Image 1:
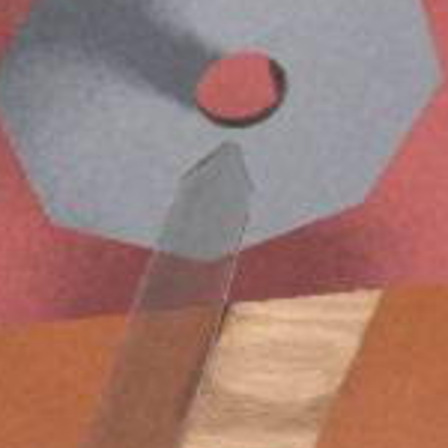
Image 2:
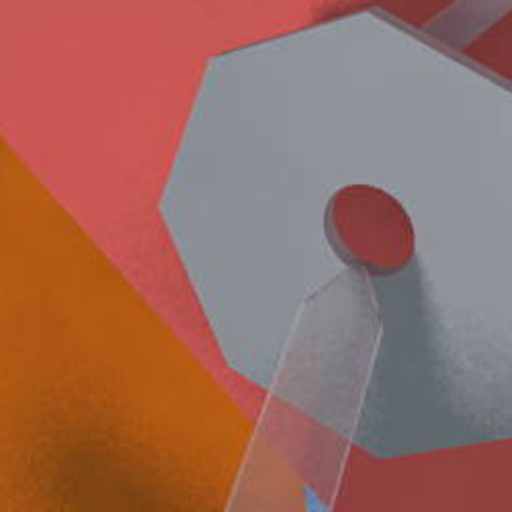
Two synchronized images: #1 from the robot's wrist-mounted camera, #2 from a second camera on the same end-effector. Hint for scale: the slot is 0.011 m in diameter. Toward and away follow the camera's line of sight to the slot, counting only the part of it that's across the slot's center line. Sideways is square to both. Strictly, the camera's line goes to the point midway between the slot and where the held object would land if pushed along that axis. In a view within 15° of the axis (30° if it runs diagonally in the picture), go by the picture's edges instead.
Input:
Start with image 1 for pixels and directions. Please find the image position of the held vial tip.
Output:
x=230, y=148
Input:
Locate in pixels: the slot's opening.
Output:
x=242, y=90
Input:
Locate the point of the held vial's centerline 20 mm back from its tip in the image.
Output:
x=187, y=281
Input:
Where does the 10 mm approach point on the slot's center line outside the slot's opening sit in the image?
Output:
x=252, y=142
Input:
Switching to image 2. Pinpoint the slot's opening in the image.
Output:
x=368, y=230
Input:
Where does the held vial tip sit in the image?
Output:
x=357, y=271
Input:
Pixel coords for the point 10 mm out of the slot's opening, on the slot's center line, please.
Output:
x=320, y=277
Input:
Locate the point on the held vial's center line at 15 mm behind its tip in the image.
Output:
x=321, y=382
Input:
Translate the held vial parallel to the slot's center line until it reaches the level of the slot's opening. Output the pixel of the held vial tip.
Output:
x=394, y=234
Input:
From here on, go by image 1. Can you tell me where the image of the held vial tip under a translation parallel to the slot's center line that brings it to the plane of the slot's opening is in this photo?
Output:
x=223, y=107
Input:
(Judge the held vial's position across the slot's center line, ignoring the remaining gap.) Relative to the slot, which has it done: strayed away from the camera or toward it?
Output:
away
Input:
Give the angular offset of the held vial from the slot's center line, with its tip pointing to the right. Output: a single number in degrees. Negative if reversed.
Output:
19
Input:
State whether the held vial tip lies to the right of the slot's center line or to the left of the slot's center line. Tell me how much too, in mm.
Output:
3 mm left
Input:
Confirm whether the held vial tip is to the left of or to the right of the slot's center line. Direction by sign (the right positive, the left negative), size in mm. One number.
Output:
-3
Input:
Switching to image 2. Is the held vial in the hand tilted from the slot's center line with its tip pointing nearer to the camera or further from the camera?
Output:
further
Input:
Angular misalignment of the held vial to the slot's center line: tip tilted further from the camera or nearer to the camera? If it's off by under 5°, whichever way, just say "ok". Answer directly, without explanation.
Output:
ok
